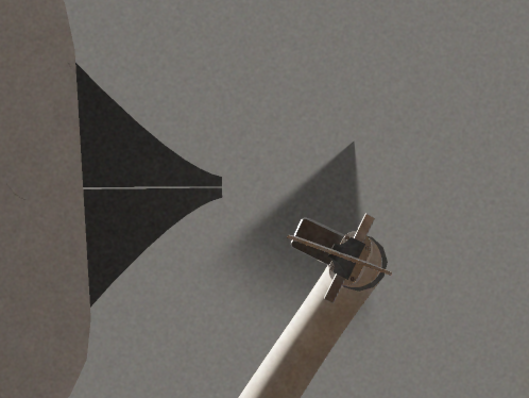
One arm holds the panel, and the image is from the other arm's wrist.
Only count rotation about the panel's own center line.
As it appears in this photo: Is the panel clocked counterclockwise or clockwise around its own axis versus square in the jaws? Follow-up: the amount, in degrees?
counterclockwise, 6.5°

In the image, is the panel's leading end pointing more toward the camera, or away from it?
toward
